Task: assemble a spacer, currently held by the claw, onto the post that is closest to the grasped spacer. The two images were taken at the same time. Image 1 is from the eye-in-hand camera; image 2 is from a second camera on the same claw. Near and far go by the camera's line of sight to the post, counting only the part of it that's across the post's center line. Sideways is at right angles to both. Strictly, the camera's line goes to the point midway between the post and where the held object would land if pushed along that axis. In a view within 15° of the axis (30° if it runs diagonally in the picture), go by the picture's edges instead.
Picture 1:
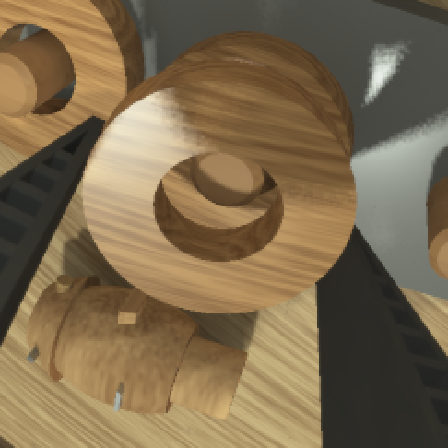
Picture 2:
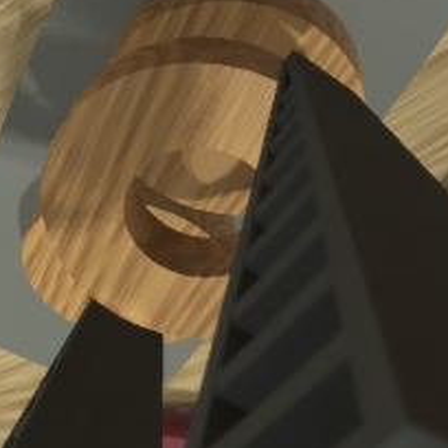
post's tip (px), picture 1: [223, 179]
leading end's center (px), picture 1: [221, 178]
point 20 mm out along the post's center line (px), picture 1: [198, 225]
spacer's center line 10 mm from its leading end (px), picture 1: [219, 202]
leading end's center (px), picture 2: [205, 178]
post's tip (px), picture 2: [226, 165]
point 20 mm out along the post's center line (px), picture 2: [217, 240]
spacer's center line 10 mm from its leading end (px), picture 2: [201, 206]
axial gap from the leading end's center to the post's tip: 6 mm
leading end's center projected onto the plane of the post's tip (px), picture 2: [208, 157]
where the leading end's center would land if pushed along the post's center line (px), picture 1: [228, 166]
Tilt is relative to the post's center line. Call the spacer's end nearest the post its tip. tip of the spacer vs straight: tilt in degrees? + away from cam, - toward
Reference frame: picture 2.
+13°
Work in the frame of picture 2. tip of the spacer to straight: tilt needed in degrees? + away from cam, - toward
-13°
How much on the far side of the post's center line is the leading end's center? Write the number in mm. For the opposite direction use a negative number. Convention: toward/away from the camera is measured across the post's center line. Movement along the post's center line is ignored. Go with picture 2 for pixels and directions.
-1
